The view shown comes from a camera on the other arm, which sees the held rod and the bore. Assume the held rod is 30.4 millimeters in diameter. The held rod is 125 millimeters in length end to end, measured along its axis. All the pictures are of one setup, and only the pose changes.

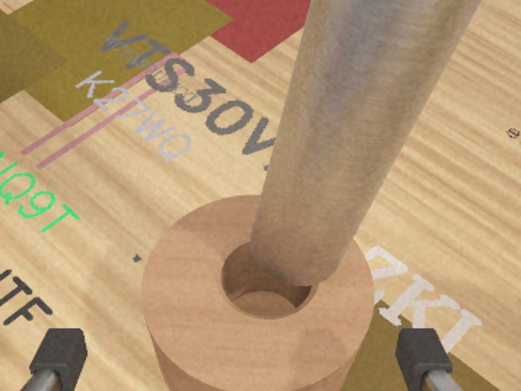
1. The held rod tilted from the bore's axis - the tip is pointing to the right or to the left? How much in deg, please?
Left, 7°
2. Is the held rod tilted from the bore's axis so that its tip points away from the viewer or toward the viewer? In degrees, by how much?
0°
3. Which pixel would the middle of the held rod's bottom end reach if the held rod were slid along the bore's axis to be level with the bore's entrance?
[294, 256]
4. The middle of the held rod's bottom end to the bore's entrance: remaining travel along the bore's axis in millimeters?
6 mm

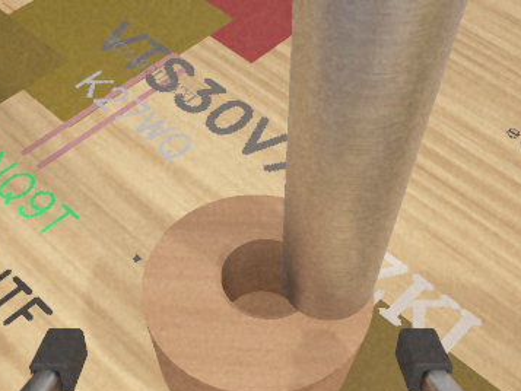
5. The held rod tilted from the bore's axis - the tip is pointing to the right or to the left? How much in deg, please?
Right, 3°
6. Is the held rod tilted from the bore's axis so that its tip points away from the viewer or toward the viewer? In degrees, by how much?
0°
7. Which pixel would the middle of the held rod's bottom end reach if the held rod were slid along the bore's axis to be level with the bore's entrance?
[326, 281]
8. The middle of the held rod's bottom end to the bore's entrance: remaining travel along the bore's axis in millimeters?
1 mm

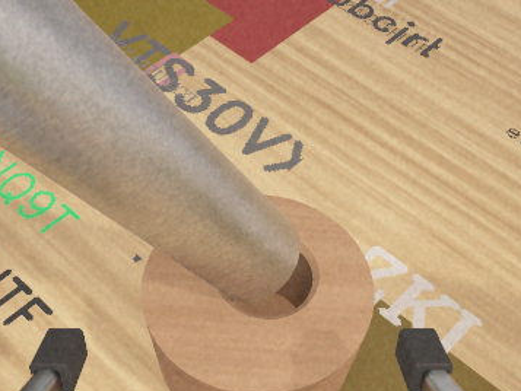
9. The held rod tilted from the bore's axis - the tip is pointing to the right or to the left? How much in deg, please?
Right, 32°
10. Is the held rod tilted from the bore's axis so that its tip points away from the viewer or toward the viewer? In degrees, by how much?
Away, 9°
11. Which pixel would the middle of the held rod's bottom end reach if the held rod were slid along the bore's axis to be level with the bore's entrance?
[256, 272]
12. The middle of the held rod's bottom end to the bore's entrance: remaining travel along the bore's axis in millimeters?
8 mm
